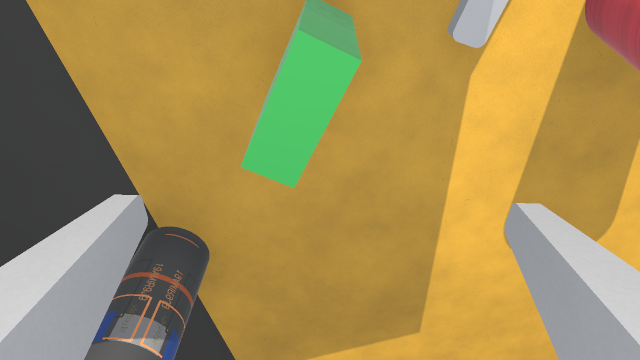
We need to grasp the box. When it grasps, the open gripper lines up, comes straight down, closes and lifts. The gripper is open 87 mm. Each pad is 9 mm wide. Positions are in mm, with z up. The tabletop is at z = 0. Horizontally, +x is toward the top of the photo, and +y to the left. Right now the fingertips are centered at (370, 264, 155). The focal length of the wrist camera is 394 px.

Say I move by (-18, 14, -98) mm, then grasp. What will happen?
It's held firmly, and lifts cleanly.
